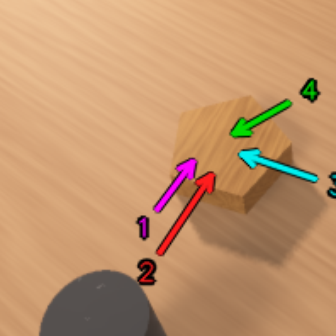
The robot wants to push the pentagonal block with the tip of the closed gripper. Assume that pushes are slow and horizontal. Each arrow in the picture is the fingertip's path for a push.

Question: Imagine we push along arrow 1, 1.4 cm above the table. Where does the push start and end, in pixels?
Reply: From (157, 209) to (192, 161)

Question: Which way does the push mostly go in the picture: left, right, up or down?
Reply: up

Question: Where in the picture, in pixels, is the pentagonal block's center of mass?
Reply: (229, 152)

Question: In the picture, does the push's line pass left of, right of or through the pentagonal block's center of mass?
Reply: Left of it

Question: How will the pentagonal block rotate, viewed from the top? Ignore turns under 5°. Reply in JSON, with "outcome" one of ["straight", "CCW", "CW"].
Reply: {"outcome": "CW"}
